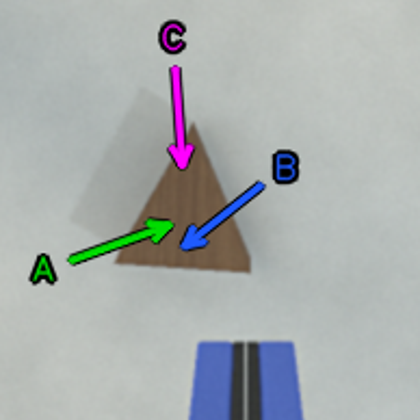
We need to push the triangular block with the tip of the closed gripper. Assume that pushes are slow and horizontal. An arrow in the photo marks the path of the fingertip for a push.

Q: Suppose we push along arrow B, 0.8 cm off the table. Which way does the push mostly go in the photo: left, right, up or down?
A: left

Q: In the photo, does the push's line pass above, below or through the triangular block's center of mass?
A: Below it

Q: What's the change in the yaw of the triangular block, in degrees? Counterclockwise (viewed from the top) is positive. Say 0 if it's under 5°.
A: -21
